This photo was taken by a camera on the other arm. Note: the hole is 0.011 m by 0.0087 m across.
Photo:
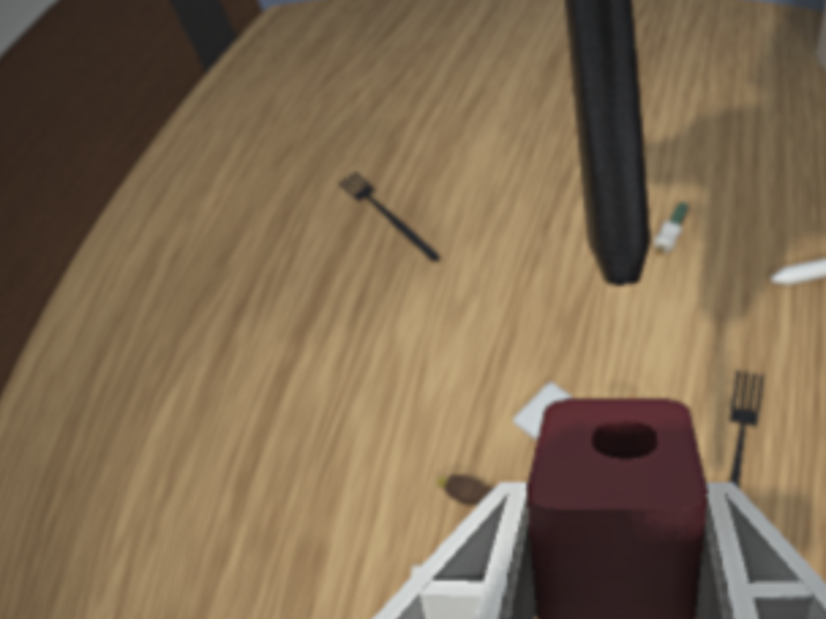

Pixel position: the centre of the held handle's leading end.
[621, 279]

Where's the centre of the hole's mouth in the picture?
[624, 438]

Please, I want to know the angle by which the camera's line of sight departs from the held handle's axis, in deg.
76°

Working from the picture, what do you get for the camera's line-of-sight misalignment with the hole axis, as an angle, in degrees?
62°

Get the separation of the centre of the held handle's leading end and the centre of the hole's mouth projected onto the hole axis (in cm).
2.43 cm

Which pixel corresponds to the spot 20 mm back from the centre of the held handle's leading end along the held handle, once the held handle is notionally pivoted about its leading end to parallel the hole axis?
[620, 81]

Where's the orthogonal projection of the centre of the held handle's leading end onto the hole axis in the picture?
[625, 256]

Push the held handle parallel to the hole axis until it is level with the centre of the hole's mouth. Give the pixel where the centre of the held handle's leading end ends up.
[621, 485]

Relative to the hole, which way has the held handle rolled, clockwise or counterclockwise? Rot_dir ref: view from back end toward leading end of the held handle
counterclockwise

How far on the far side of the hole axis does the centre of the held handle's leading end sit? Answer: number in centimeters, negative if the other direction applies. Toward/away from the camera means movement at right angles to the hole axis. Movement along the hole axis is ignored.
-1.17

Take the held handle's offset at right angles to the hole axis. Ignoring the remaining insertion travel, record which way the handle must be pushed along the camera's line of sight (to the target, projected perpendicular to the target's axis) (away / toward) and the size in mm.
Away, 11.7 mm

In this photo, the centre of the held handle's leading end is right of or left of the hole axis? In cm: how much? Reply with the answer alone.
left, 0.04 cm
